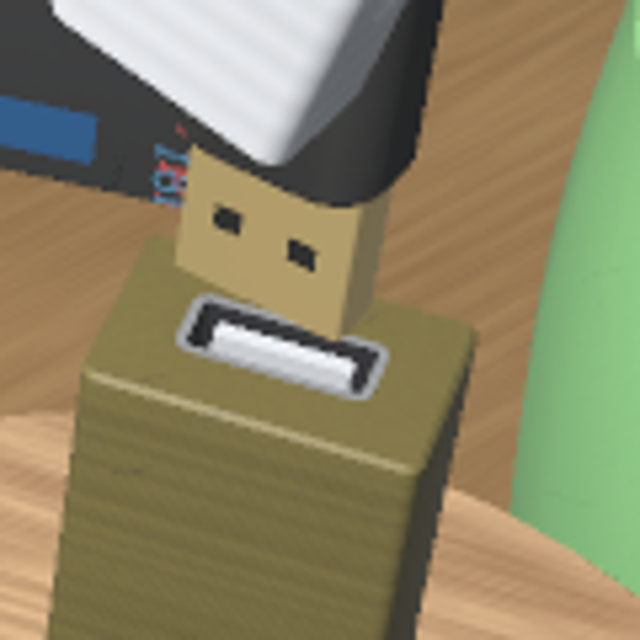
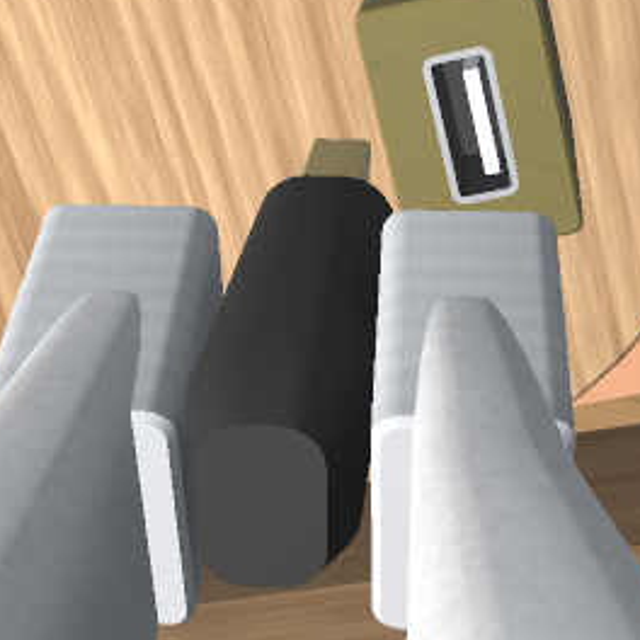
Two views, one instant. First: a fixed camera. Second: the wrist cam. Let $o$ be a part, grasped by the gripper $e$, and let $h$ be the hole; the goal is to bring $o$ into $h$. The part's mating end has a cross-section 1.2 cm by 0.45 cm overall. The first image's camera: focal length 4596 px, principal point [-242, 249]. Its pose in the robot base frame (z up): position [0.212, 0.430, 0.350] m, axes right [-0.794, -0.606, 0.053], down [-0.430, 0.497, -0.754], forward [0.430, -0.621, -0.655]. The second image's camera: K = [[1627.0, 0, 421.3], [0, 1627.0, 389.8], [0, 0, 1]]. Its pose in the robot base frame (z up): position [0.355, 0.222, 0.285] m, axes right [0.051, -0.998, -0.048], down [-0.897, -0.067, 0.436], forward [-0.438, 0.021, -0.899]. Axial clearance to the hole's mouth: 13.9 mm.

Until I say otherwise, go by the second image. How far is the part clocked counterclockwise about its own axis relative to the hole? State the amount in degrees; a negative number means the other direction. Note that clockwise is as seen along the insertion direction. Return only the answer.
-14

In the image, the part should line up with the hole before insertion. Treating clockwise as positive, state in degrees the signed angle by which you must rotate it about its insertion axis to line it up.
-14°

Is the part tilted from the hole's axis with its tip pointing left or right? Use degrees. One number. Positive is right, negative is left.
0

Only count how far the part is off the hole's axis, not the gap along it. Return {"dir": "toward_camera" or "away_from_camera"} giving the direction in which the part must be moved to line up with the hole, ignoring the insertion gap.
{"dir": "toward_camera"}

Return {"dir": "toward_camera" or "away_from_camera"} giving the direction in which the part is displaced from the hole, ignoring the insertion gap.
{"dir": "away_from_camera"}

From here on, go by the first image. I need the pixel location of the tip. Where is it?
[271, 287]

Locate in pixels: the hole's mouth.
[282, 347]

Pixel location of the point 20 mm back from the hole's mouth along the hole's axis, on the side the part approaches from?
[322, 114]

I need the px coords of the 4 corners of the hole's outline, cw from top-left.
[205, 300], [380, 351], [361, 395], [184, 343]

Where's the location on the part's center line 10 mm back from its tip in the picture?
[291, 165]

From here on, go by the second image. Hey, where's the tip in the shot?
[342, 210]

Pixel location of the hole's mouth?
[471, 127]

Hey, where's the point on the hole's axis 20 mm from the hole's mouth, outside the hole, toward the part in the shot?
[466, 203]

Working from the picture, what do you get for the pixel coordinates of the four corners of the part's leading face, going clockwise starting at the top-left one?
[313, 137], [370, 139], [370, 280], [315, 278]

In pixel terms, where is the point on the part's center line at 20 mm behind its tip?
[316, 306]

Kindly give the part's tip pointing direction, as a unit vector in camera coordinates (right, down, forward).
[0.05, -0.43, 0.90]

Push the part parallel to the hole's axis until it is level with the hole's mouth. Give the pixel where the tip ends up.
[357, 157]

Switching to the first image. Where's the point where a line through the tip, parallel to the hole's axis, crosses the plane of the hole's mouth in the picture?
[244, 448]

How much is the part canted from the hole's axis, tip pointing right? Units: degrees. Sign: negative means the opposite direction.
0
